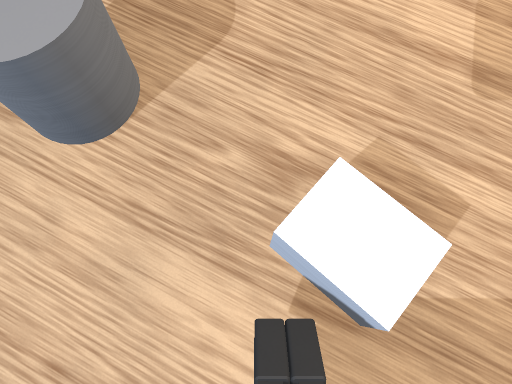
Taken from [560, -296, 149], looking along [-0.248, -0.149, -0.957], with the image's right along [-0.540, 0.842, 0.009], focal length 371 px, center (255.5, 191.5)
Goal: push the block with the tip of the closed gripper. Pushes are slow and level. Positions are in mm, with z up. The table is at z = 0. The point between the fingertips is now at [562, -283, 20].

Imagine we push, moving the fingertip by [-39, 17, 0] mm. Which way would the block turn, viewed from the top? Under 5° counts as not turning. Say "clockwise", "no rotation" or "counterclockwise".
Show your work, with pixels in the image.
The push goes from [283, 332] to [384, 259].
In the image, it goes mostly right.
The center of mass is at [350, 245].
The push's line passes below the center of mass.
Pushing right, below the center of mass, turns it counterclockwise.
Answer: counterclockwise
